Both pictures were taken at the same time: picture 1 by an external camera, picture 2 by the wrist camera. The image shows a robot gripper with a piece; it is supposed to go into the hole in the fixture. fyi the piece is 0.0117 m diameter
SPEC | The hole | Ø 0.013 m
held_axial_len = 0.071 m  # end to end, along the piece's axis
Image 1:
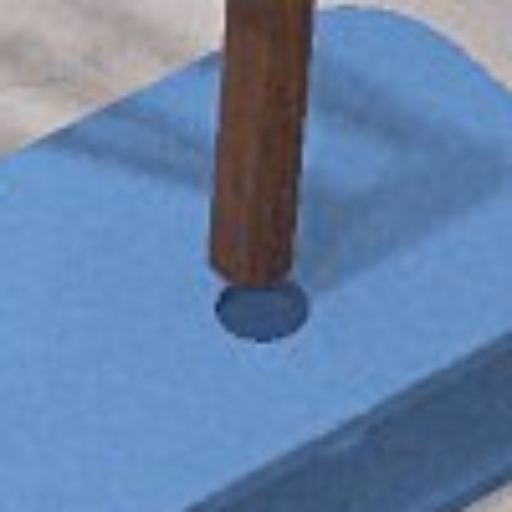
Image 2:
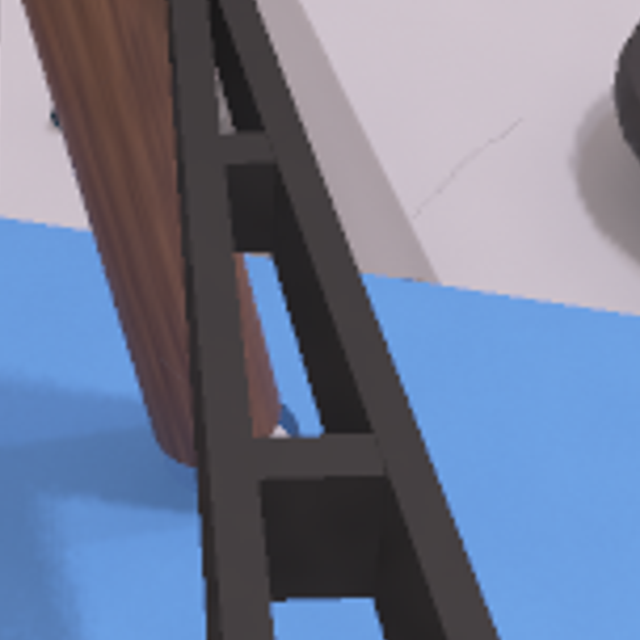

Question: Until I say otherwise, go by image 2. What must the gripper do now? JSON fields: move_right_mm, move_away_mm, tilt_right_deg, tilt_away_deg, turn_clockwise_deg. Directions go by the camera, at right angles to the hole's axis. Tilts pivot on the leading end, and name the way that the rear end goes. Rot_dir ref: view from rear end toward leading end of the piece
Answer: {"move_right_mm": 0.9, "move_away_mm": 2.9, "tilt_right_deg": 8, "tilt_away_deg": 1, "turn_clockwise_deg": 0}
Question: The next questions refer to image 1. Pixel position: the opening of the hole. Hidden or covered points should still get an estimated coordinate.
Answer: [262, 308]
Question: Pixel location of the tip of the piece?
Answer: [249, 264]
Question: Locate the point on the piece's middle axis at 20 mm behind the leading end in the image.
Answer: [259, 146]
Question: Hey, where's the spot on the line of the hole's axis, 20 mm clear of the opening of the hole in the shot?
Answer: [262, 202]
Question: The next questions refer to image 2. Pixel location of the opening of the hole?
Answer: [230, 440]
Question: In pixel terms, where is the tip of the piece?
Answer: [218, 420]
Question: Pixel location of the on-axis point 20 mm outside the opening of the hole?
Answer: [218, 278]
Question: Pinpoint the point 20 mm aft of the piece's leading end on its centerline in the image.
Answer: [172, 258]
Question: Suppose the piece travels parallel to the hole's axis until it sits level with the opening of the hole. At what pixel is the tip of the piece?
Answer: [221, 466]
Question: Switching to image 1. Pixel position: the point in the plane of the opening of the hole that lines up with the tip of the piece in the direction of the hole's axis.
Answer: [249, 295]
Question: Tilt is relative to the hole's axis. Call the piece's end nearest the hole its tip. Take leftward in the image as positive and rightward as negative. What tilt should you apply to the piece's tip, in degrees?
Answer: -4.1°
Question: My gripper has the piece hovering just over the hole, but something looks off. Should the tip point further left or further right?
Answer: Further right.
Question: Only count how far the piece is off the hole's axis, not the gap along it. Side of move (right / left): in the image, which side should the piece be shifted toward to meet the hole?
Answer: Right
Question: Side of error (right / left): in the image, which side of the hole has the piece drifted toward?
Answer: Left
